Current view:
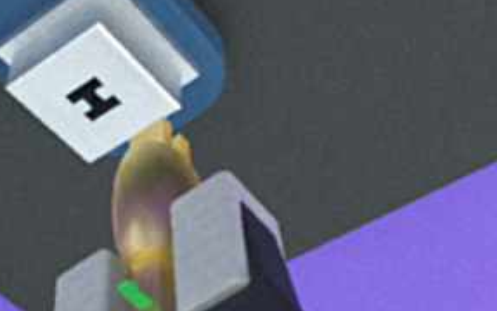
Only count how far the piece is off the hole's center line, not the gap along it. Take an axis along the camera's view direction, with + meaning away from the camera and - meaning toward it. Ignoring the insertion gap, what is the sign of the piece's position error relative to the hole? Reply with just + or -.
-
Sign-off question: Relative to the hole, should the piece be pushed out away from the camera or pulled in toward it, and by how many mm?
Out away from the camera, 1.4 mm
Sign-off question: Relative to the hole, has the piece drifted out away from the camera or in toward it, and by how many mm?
In toward the camera, 1.4 mm
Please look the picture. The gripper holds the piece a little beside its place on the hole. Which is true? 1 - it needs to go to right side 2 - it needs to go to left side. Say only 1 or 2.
2
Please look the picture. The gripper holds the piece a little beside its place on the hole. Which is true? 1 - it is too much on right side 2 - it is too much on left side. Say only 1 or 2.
1
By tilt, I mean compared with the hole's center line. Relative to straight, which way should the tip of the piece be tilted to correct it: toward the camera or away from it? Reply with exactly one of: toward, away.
toward
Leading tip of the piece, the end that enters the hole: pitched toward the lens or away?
Away
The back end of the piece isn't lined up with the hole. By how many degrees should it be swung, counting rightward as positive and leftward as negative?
-3°
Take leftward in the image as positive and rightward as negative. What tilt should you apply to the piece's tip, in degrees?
-3°
